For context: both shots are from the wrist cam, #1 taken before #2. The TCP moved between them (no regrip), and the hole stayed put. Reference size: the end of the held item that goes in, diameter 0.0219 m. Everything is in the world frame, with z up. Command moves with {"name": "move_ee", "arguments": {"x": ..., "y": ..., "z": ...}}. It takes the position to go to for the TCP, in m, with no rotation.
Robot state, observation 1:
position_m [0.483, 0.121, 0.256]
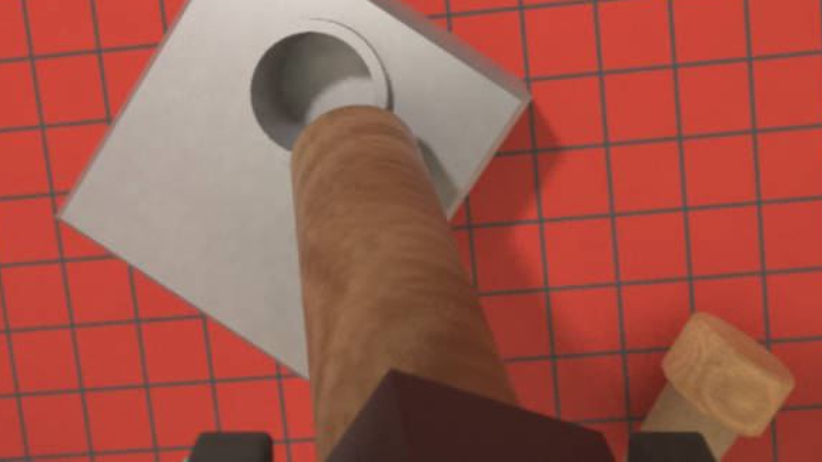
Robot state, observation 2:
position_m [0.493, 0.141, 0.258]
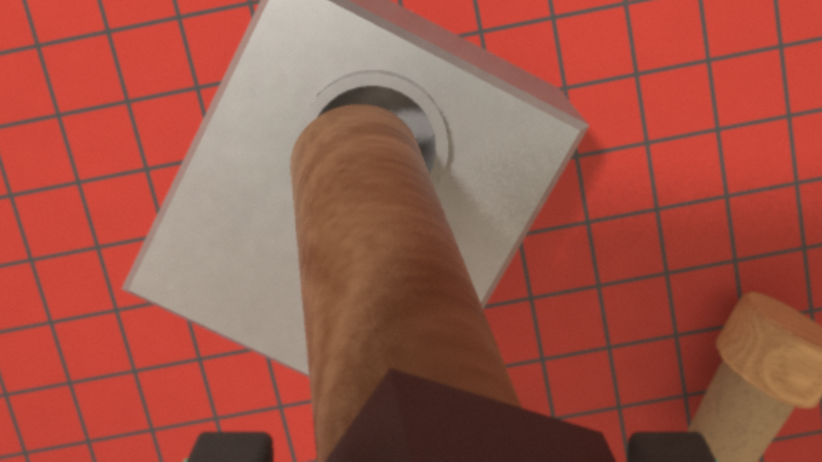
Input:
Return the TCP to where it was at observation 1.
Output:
{"name": "move_ee", "arguments": {"x": 0.483, "y": 0.121, "z": 0.256}}

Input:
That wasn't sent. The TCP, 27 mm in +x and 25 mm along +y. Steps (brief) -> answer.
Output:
Now at [0.493, 0.141, 0.258]
Move by [0.027, 0.025, 0.000]
x: 0.493 + 0.027 = 0.520
y: 0.141 + 0.025 = 0.166
z: 0.258 + 0.000 = 0.258
So: {"name": "move_ee", "arguments": {"x": 0.520, "y": 0.166, "z": 0.258}}
